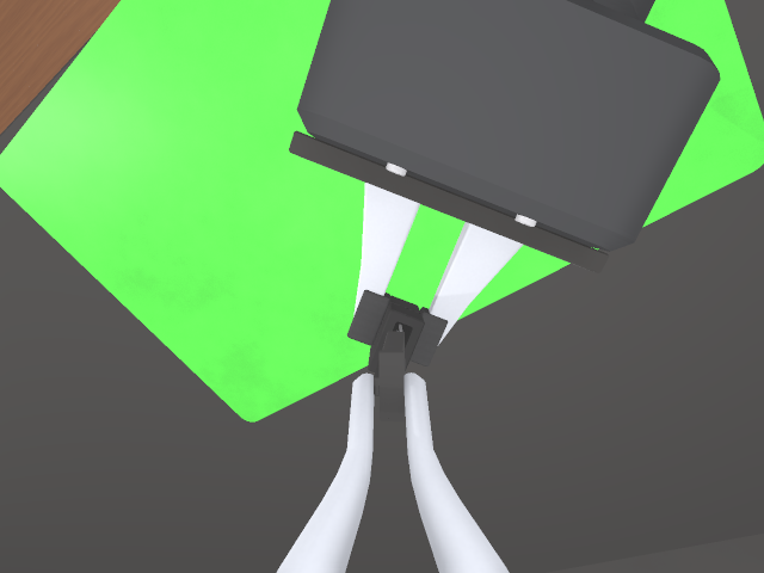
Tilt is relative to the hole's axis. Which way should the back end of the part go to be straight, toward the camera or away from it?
Away from the camera, by 2°.

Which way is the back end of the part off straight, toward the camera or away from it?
Toward the camera, by 2°.

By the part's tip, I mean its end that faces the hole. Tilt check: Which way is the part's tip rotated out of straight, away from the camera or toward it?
The tip is rotated 2° away from the camera.

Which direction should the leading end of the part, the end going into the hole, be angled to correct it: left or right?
left

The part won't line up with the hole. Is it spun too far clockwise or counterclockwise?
It's spun 22° too far counterclockwise.

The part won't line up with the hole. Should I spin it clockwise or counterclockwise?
Spin it 22° clockwise.

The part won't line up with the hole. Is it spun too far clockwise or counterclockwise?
It's spun 22° too far counterclockwise.
